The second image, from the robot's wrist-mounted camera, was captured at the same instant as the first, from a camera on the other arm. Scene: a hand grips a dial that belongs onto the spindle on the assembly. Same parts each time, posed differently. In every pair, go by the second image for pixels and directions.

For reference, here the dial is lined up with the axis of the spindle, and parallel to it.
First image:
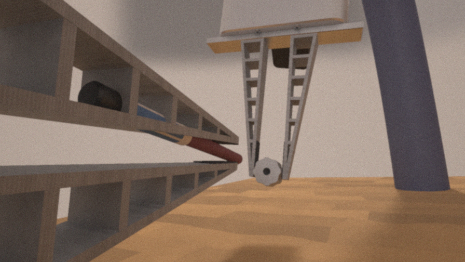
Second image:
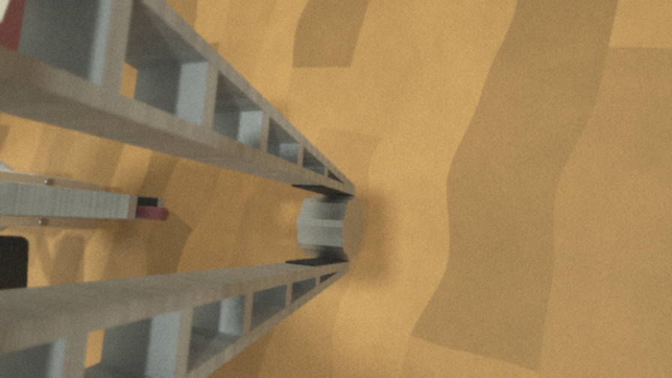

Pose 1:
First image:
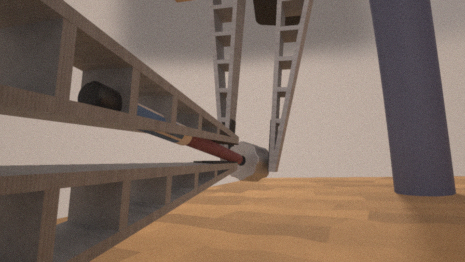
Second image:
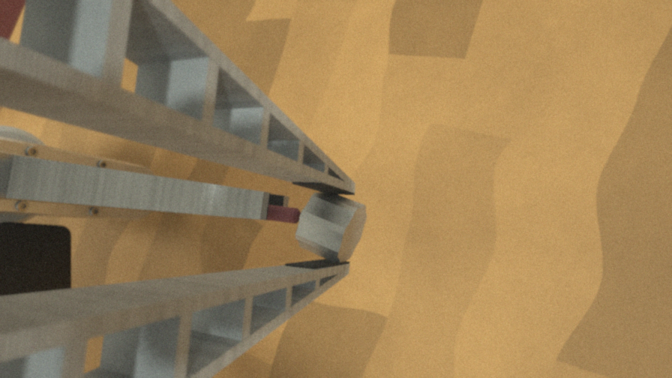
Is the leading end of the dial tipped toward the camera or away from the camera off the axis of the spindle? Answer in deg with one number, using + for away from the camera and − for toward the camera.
2.5
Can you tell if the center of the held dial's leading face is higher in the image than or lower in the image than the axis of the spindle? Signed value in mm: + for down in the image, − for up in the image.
0.1
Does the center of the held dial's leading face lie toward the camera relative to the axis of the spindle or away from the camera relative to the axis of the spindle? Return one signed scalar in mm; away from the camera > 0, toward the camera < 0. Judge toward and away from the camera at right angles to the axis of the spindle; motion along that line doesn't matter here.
0.0
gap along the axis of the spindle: 5.2 mm

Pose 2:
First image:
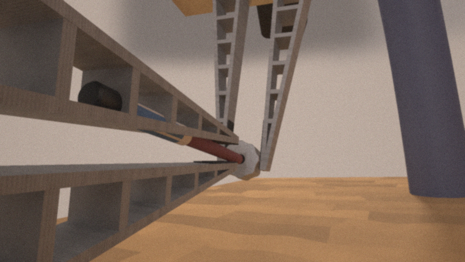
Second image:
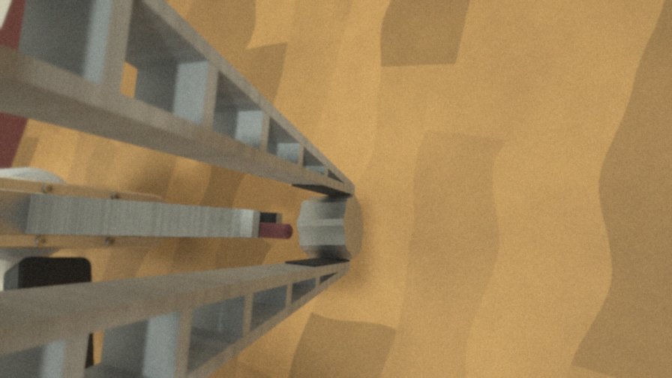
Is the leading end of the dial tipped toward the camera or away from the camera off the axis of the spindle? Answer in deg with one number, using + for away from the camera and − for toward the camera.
-0.9
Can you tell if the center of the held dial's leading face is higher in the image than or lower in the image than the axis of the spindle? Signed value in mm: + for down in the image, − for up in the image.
-1.9
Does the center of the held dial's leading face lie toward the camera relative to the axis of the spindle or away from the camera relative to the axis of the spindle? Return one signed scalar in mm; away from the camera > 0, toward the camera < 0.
-1.2
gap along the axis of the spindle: 8.4 mm

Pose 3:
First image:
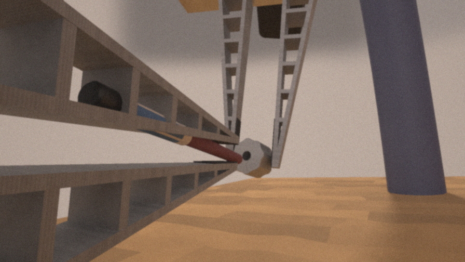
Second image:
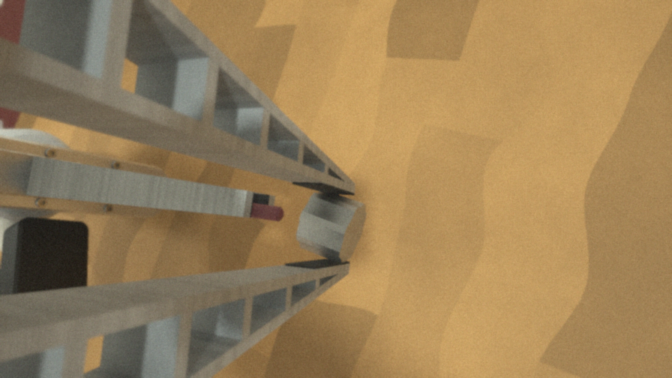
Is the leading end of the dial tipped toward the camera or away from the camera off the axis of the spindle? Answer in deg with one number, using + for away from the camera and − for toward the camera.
-3.0
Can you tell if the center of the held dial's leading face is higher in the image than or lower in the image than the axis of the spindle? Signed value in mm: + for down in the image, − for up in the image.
-0.1
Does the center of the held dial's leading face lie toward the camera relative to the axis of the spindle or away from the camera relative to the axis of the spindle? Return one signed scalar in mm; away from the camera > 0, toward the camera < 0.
-4.1
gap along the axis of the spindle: 14.6 mm
